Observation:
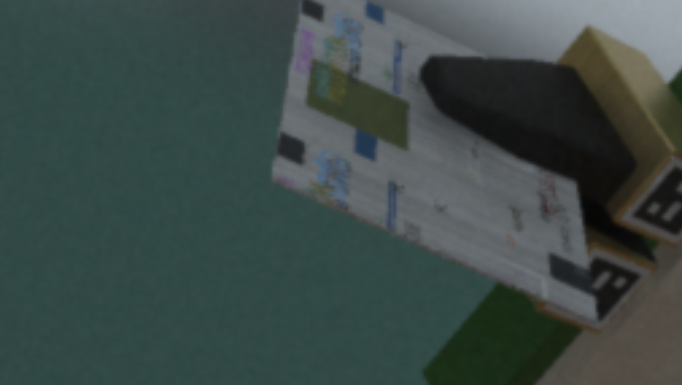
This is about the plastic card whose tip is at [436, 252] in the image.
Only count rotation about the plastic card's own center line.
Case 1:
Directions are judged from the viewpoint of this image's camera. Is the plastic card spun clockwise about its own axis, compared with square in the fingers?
No
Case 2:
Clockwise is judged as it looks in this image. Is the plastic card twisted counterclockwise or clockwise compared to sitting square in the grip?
Counterclockwise
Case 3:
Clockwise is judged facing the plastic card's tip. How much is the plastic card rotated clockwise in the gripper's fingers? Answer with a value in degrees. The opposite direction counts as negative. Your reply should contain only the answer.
-9.9
